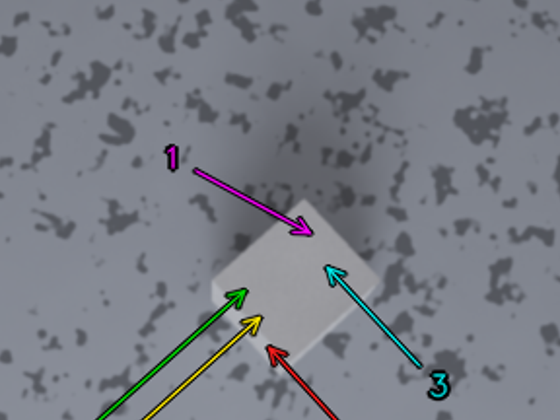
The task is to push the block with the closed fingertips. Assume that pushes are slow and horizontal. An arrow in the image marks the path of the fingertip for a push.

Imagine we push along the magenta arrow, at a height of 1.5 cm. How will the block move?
It slides, and turns clockwise by about 35° (seen from above).
